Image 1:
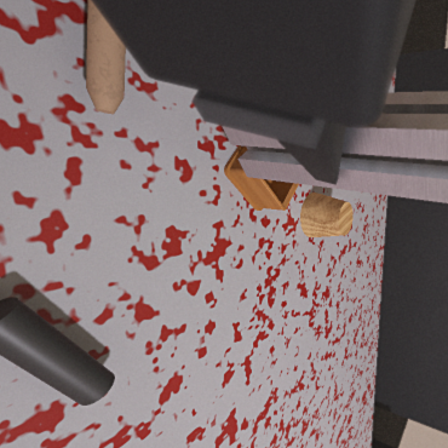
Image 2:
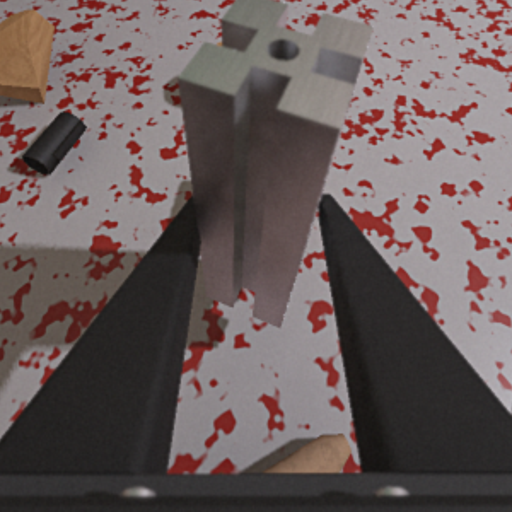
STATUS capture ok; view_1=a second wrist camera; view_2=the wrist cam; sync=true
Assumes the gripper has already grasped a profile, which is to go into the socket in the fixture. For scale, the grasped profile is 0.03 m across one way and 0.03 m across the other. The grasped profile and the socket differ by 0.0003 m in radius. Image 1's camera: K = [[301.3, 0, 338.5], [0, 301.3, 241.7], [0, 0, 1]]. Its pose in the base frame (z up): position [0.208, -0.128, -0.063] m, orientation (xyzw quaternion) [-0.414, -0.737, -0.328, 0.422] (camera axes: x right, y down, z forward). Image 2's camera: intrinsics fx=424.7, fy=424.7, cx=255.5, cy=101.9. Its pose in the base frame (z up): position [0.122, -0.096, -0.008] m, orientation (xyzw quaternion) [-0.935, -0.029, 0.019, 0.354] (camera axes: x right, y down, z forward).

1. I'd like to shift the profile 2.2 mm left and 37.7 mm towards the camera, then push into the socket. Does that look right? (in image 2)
No. That move goes the wrong way. Swing the profile's tail end 3 degrees left, pivoting on its tip. Twist it 12 degrees counterclockwise, as seen from its tail end. Move the profile 2.2 mm left and 37.7 mm away from the camera. Then slide it straight in.
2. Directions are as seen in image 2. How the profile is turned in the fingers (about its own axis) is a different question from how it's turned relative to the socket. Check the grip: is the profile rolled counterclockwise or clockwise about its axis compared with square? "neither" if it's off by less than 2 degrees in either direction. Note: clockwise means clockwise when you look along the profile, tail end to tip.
Clockwise
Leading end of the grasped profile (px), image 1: [252, 136]
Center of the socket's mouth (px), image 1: [283, 171]
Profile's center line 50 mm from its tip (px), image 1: [334, 141]
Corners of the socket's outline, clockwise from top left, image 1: [282, 135], [302, 170], [284, 204], [261, 171]
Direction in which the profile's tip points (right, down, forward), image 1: [-0.88, -0.19, 0.43]
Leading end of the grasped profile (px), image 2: [256, 274]
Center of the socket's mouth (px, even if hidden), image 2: [248, 196]
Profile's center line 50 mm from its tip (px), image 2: [264, 214]
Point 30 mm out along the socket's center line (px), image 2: [245, 159]
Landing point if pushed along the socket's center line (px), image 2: [257, 278]
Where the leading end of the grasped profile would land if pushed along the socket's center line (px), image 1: [245, 136]
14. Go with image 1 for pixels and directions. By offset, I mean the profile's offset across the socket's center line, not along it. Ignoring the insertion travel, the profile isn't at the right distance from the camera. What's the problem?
It's too close to the camera.
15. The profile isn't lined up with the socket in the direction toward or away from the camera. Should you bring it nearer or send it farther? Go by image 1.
Farther
